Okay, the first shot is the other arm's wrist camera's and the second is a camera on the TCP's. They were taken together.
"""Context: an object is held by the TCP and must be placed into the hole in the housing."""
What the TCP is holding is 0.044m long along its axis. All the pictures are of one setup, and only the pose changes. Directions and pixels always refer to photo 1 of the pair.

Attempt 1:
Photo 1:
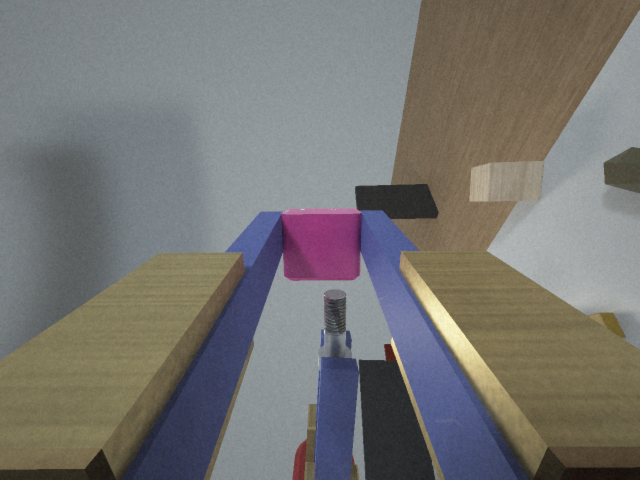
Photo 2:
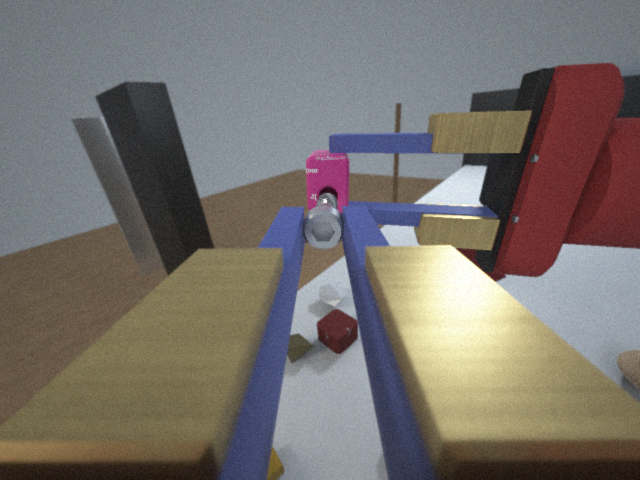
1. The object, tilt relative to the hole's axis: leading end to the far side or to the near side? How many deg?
0°
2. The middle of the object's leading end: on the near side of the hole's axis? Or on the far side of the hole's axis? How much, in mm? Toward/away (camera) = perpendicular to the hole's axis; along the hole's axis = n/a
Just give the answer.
0 mm
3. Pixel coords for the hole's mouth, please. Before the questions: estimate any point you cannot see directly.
[335, 272]
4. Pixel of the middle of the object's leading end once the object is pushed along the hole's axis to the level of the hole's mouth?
[335, 272]
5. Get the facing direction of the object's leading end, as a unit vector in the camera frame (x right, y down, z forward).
[-0.01, -0.98, -0.21]

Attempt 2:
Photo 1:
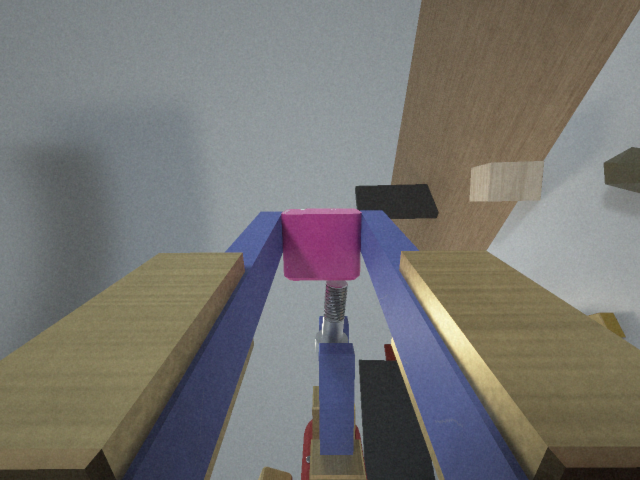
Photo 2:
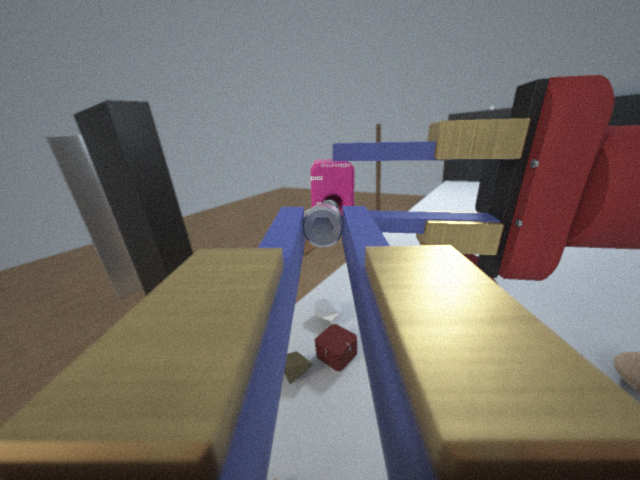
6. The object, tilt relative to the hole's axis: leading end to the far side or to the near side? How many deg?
near side, 5°
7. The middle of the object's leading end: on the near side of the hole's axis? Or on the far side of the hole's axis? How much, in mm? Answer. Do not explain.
far side, 3 mm
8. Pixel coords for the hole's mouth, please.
[335, 272]
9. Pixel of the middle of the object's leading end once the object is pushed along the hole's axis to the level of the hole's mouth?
[336, 270]
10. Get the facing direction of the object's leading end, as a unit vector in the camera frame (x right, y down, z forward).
[0.06, -0.95, -0.30]

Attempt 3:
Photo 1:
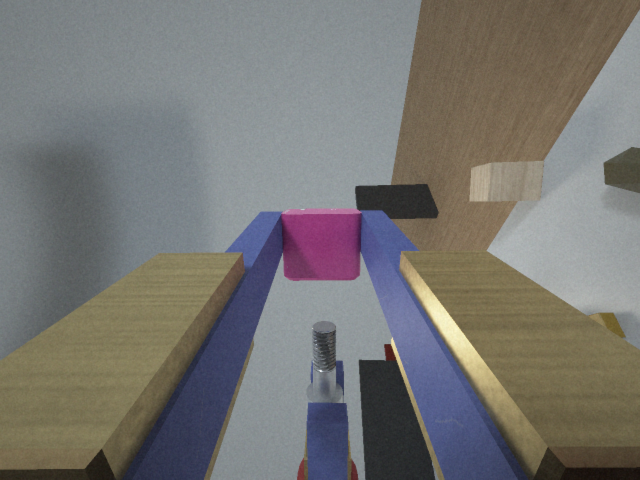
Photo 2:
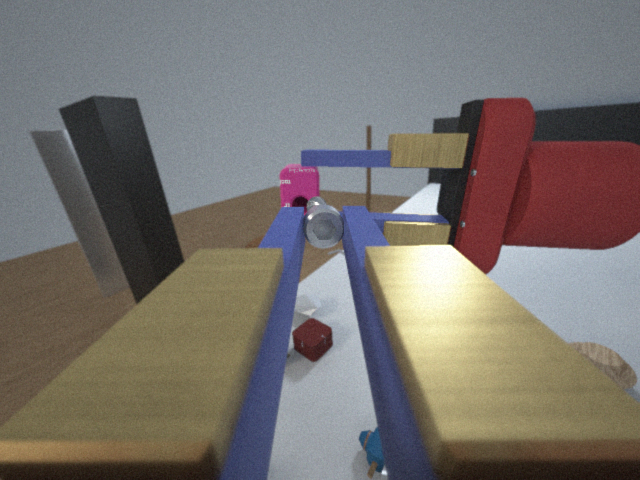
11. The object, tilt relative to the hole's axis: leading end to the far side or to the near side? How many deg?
far side, 4°
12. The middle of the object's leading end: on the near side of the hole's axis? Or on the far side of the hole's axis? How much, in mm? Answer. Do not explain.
near side, 11 mm
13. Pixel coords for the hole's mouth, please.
[335, 272]
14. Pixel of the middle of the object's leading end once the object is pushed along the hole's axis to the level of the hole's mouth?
[323, 280]
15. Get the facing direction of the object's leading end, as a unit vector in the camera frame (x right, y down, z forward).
[-0.01, -0.99, -0.13]
